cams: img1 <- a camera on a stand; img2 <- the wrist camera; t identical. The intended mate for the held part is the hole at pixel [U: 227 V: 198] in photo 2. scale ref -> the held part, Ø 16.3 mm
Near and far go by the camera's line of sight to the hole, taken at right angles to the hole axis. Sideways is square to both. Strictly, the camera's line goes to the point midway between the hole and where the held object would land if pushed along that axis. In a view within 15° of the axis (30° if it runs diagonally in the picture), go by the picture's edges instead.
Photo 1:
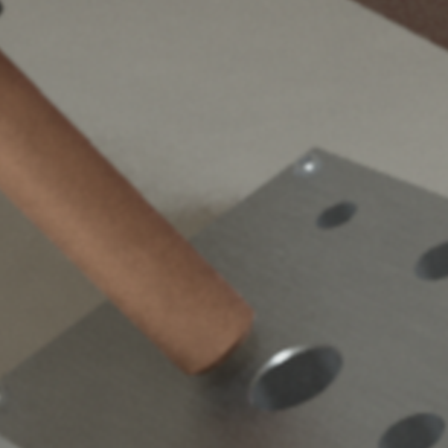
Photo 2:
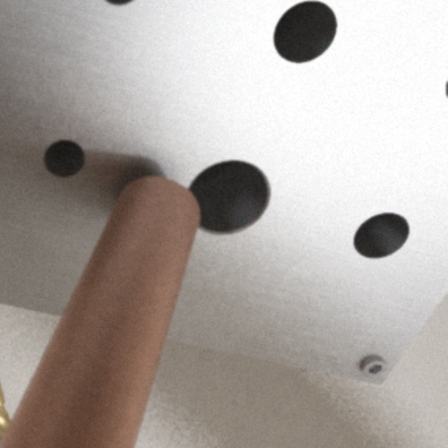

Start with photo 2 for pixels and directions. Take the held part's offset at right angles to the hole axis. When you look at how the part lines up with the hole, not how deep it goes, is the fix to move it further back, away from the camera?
Yes

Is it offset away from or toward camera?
Toward

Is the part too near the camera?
Yes

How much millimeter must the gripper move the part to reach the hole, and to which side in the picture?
13 mm to the right

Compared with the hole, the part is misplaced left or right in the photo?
Left

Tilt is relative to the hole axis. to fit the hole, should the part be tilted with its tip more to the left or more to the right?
left
